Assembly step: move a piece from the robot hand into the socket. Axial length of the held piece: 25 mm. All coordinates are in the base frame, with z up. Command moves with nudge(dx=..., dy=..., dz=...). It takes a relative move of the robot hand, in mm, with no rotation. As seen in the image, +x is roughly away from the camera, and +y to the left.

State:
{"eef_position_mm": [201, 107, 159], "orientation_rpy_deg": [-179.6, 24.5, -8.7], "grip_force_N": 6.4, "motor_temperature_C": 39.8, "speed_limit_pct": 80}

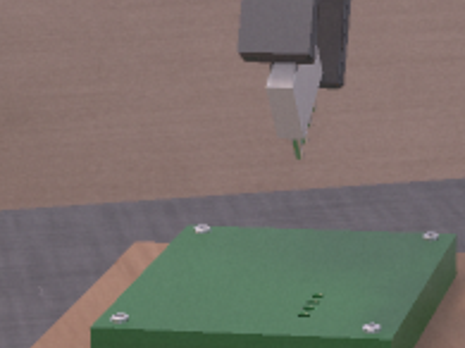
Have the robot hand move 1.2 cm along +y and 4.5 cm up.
nudge(dx=0, dy=12, dz=45)

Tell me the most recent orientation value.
[-179.6, 24.5, -8.7]
